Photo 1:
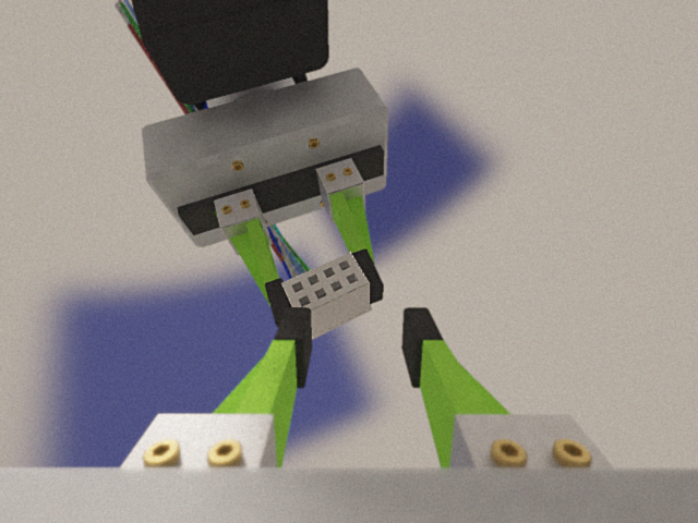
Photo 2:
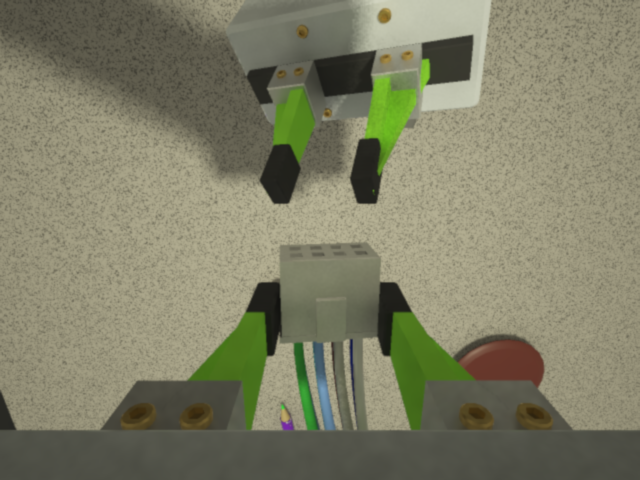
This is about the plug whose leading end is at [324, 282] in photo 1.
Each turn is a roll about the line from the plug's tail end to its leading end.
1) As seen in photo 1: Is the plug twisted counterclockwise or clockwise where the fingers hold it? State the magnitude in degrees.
counterclockwise, 6°
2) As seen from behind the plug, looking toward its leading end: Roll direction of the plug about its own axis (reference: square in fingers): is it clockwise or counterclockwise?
clockwise
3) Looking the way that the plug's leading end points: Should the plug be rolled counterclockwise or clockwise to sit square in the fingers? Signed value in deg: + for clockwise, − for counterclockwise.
-6
